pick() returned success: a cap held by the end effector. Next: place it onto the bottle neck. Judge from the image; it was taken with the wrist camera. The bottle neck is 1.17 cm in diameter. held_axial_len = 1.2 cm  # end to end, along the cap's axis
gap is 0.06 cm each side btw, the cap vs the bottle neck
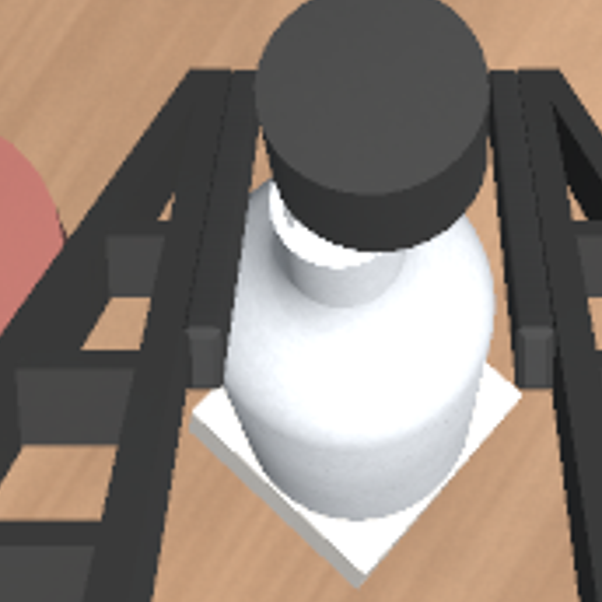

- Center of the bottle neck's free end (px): [338, 198]

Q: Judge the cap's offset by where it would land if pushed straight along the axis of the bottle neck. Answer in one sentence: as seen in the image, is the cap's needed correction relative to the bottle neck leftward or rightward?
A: Its needed correction is leftward.

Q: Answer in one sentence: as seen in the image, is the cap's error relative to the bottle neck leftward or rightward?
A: Its error is rightward.
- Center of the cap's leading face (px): [379, 150]
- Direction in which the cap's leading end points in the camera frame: [0.04, 0.47, 0.88]
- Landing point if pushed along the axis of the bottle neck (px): [379, 187]

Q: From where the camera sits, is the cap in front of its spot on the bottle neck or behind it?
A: behind

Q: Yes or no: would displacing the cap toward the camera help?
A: Yes
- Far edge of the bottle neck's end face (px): [334, 132]
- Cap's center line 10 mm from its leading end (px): [372, 97]

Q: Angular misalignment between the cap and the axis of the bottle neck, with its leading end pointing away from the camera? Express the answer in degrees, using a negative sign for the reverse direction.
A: -7

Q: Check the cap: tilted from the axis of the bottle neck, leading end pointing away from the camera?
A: No
